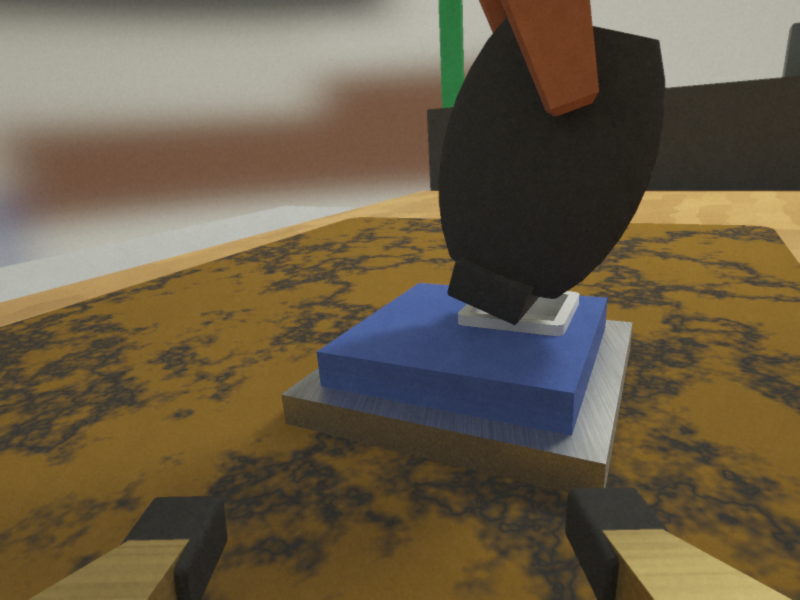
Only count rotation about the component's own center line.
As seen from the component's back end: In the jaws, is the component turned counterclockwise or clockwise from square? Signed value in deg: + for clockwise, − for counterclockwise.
22
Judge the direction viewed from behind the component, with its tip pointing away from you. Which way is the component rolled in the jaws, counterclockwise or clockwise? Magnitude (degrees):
22° clockwise
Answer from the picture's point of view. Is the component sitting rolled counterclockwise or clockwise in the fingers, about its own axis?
clockwise
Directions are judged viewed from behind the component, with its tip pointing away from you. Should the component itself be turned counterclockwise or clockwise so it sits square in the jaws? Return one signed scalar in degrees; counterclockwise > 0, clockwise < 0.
22
